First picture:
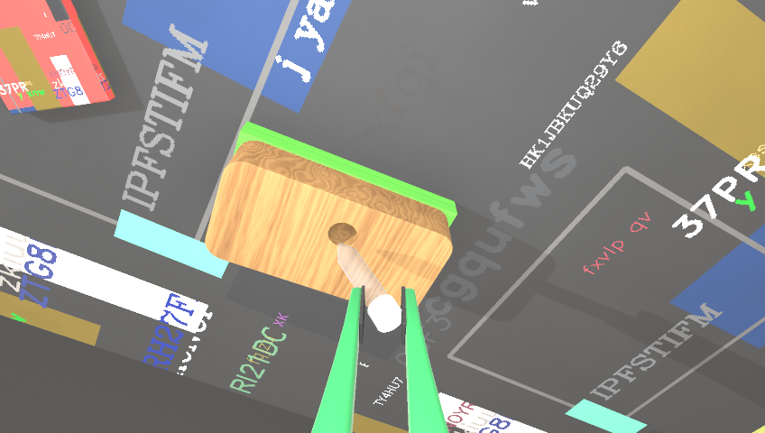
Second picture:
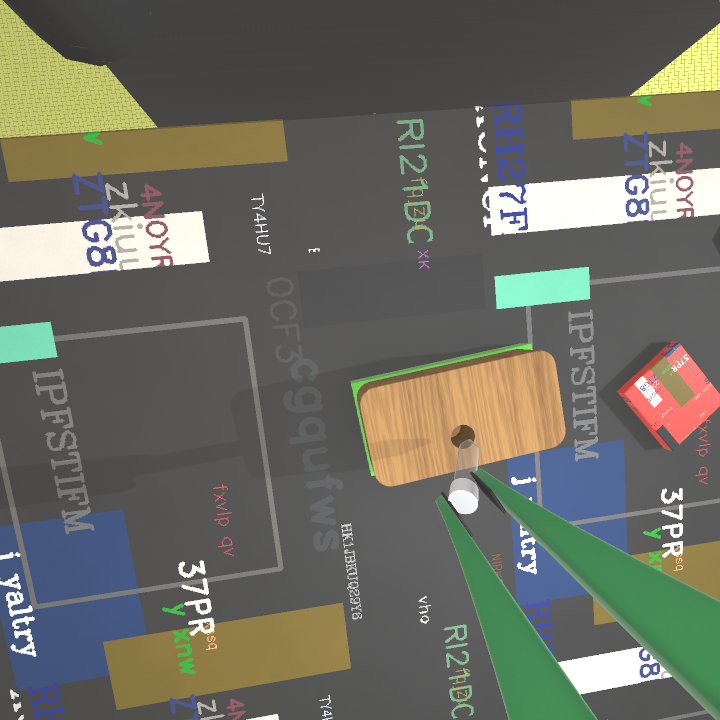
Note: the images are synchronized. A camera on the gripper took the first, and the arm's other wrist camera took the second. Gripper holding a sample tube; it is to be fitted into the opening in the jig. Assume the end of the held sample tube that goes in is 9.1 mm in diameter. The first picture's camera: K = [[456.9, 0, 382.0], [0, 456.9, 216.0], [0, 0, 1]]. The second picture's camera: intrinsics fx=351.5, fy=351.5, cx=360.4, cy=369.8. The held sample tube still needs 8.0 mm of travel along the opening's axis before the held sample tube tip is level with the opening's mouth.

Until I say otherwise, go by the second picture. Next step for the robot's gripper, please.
Swing the sample tube's back end 24° right and 13° up in the image, pivoting on its tip. Then push it straight in.
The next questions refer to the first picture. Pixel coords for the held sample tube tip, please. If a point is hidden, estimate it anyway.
(340, 245)
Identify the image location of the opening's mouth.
(342, 234)
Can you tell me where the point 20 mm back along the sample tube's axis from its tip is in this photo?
(359, 273)
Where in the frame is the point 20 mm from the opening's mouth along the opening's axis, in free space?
(338, 263)
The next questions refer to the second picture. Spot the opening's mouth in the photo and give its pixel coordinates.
(462, 436)
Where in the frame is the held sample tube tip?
(469, 441)
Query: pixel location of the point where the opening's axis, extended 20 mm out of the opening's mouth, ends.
(478, 449)
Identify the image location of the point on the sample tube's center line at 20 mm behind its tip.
(467, 463)
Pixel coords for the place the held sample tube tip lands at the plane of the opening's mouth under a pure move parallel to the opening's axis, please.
(463, 436)
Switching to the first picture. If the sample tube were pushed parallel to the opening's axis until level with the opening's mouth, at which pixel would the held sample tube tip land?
(341, 234)
